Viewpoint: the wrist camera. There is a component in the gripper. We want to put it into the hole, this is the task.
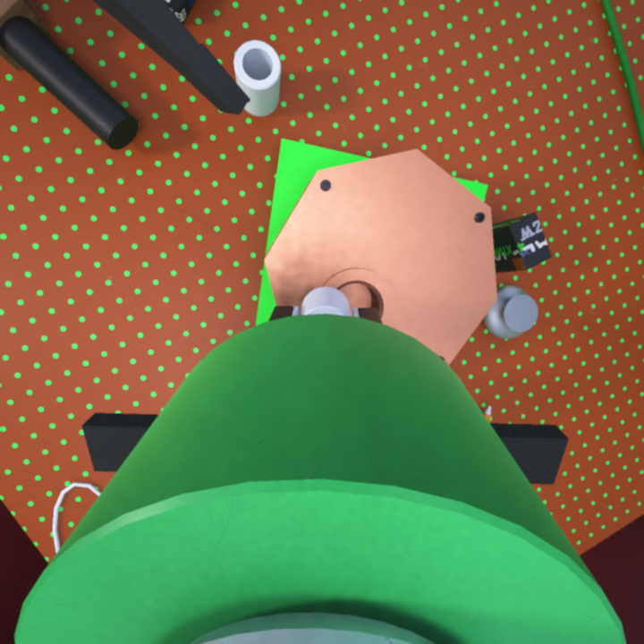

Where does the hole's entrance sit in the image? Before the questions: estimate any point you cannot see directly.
[355, 309]
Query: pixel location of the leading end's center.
[325, 310]
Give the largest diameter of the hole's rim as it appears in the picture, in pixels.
51 px
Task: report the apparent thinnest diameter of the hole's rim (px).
48 px
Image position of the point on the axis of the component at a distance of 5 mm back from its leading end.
[325, 313]
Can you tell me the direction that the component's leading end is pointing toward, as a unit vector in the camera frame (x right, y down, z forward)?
[0.02, -0.36, 0.93]
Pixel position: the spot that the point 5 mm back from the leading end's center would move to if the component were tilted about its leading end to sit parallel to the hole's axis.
[327, 312]
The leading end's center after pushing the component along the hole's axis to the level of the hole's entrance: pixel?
[324, 308]
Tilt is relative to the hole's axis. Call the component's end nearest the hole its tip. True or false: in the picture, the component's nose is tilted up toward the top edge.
True
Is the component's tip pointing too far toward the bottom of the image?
No
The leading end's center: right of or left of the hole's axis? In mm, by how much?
Left, 16.5 mm
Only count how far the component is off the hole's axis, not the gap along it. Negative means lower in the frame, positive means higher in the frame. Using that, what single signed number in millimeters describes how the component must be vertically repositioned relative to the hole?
-0.8 mm
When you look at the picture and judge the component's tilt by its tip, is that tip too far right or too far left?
The tip is too far right.
